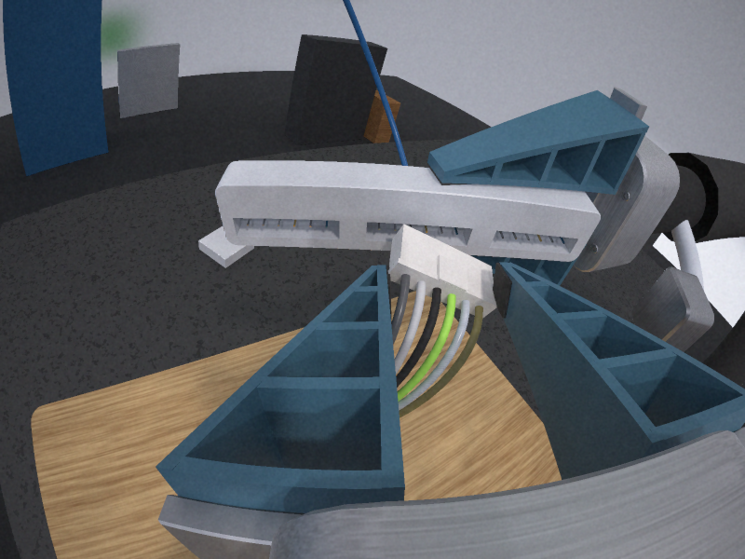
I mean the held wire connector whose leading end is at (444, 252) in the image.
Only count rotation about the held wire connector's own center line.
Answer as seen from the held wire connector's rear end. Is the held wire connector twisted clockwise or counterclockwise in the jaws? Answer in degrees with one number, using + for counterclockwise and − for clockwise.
-27.1
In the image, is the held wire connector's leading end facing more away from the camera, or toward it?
away
